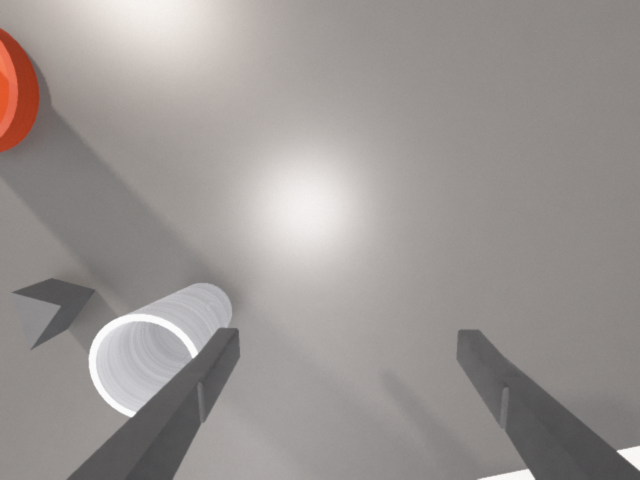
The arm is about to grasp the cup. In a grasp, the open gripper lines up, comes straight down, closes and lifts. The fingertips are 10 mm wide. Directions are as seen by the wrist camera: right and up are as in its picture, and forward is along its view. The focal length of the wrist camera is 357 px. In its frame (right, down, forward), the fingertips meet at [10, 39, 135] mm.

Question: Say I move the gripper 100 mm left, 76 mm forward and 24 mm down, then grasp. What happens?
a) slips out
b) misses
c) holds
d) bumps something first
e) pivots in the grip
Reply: c
